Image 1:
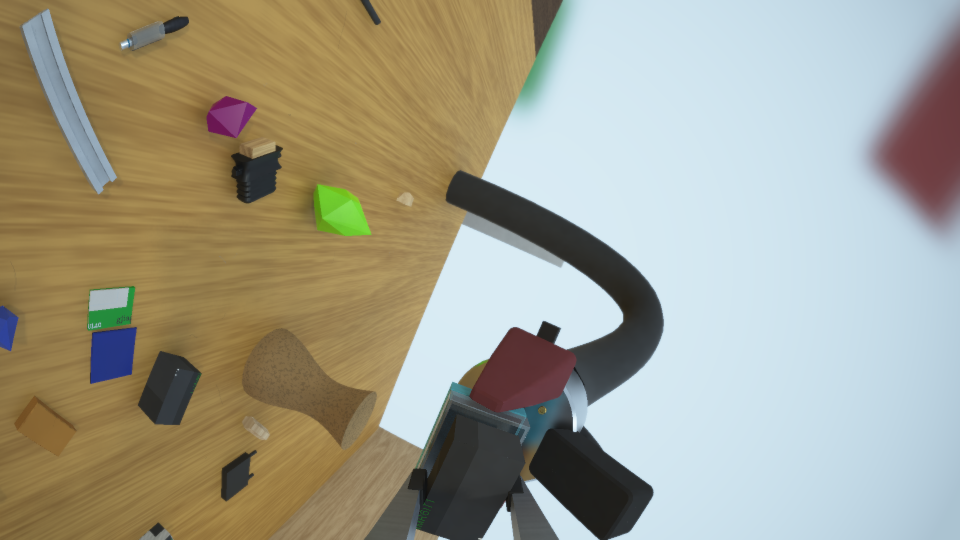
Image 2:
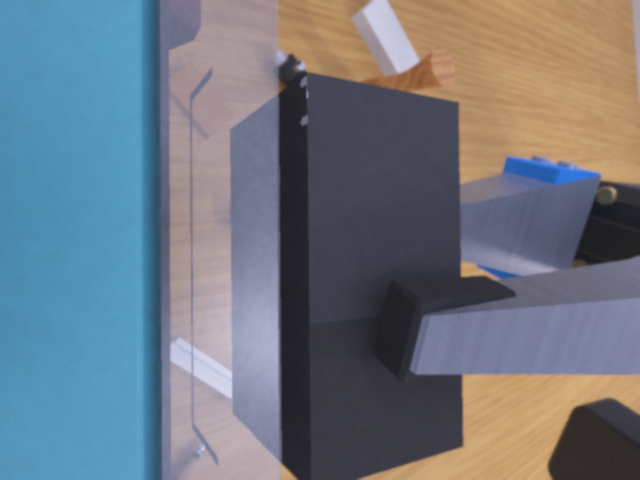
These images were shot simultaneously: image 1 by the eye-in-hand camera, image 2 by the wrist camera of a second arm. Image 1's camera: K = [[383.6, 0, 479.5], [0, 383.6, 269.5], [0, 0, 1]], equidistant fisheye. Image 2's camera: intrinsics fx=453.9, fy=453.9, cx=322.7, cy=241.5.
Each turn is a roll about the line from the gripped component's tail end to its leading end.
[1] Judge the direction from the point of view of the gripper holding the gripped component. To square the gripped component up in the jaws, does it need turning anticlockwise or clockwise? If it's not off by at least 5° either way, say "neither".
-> anticlockwise

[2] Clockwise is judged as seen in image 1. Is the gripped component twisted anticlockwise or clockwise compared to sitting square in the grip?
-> clockwise

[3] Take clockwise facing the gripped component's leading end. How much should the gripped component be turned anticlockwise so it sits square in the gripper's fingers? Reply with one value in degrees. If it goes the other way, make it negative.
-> -20

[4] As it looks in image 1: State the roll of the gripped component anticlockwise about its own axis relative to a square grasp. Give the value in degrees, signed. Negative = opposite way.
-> -20
